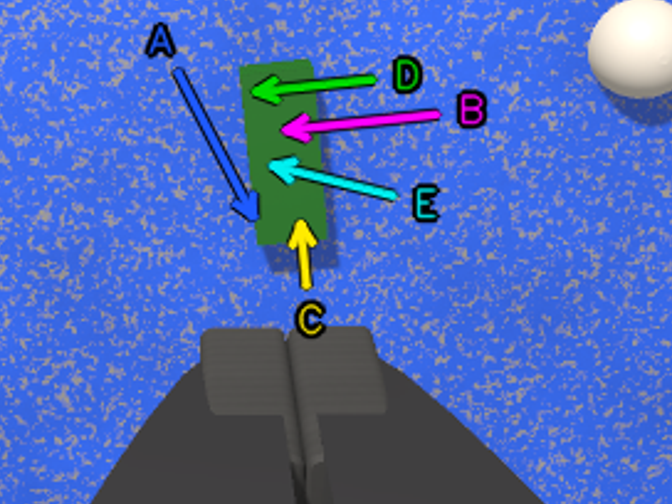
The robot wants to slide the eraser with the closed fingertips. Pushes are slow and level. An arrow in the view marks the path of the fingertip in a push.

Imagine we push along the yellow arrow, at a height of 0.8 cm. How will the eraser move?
It slides along with almost no turn.
